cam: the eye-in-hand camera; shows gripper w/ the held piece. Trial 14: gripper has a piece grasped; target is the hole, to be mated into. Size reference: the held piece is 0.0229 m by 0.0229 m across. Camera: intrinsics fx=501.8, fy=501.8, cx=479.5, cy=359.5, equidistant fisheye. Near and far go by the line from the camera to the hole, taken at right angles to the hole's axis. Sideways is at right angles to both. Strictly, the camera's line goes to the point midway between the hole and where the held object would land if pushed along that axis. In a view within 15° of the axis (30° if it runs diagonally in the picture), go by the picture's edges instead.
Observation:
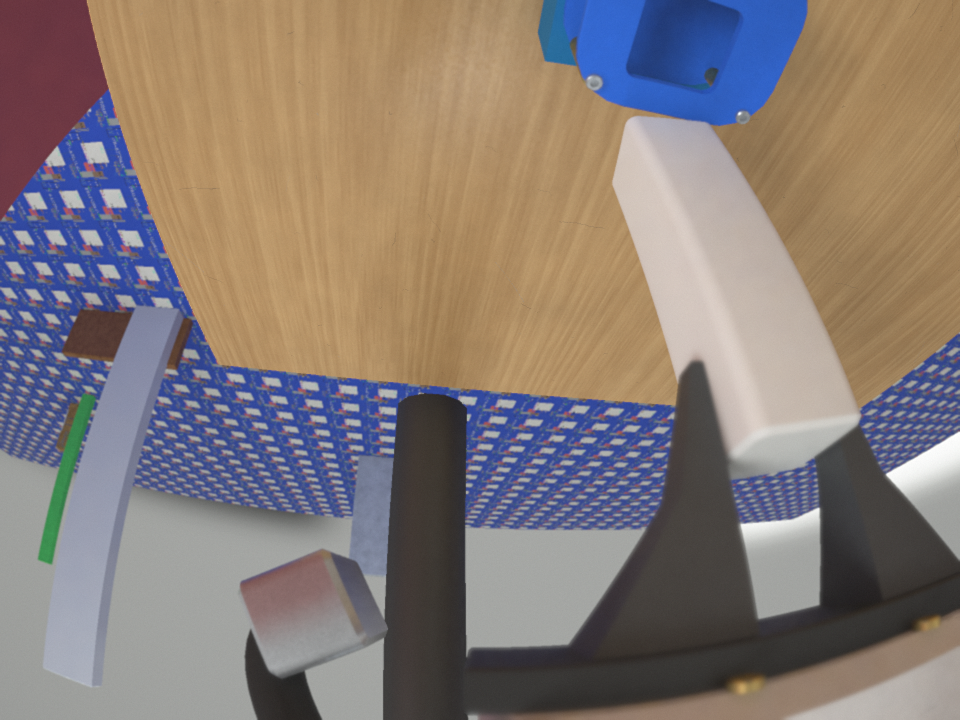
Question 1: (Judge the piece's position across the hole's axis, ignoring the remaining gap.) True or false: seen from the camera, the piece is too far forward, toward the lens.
False

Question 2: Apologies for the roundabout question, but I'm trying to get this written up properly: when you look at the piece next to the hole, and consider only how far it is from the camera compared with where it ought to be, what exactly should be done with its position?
Move it closer to the camera

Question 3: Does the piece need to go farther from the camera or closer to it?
Closer to the camera, by 23.2 mm.

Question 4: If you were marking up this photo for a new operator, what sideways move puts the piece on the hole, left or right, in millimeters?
Right, 19.0 mm

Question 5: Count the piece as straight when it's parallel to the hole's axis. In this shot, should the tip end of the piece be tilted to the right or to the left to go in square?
It should be tilted to the right.

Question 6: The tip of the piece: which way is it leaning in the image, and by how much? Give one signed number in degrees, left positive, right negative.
3°

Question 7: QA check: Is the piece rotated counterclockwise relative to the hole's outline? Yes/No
Yes

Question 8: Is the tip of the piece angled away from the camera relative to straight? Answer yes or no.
no

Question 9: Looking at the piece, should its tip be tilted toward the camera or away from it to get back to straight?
away

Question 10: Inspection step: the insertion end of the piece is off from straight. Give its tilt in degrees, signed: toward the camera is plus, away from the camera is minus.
3°
